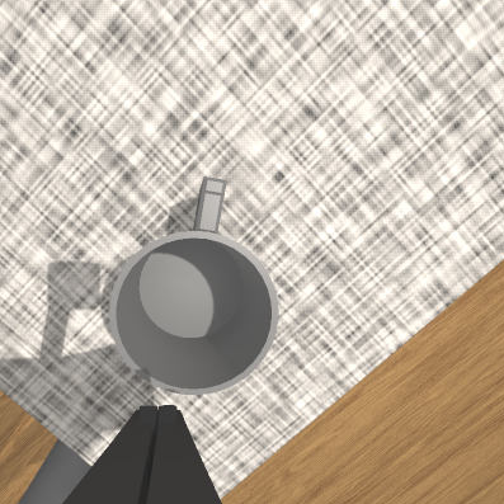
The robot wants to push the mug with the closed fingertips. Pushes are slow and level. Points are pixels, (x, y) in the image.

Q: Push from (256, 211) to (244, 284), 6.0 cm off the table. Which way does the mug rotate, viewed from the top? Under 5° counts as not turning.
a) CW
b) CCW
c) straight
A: a
